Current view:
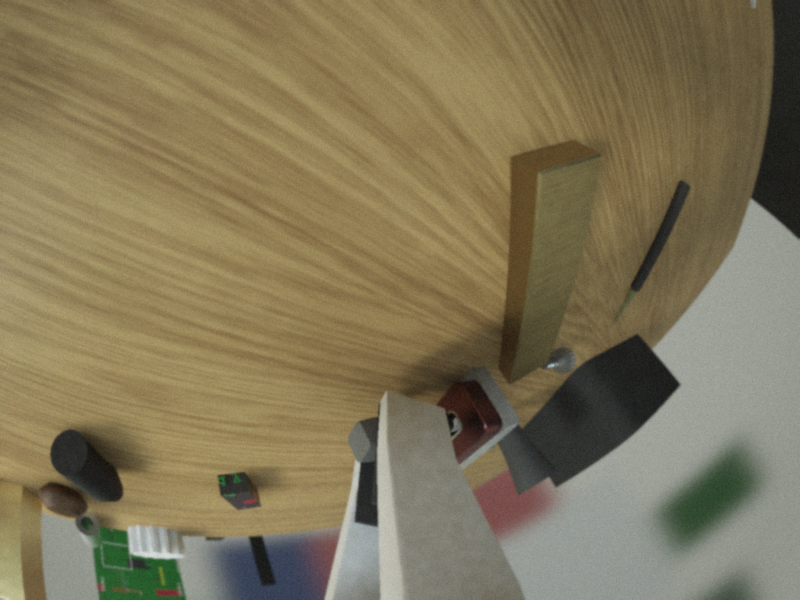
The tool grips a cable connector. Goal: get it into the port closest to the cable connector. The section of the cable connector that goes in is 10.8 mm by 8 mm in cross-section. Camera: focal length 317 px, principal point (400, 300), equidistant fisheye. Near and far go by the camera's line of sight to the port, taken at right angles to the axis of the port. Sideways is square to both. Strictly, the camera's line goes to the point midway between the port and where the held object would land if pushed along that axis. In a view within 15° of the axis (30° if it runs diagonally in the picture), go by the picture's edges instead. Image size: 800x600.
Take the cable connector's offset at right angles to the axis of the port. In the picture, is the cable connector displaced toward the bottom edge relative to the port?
No

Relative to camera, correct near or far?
Far

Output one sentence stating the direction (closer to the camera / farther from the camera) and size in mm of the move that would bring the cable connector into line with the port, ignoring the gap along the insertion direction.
Move it 5.2 mm farther from the camera.

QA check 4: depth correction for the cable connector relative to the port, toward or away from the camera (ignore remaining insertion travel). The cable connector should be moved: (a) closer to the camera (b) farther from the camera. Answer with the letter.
b

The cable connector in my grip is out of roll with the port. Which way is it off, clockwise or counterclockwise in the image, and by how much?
Counterclockwise, by 6°.

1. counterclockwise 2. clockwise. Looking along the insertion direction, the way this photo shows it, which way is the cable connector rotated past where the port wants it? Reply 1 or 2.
1

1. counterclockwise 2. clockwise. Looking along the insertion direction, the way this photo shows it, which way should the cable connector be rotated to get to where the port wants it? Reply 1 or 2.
2

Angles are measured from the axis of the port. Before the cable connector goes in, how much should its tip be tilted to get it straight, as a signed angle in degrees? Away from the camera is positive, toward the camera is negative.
-5°
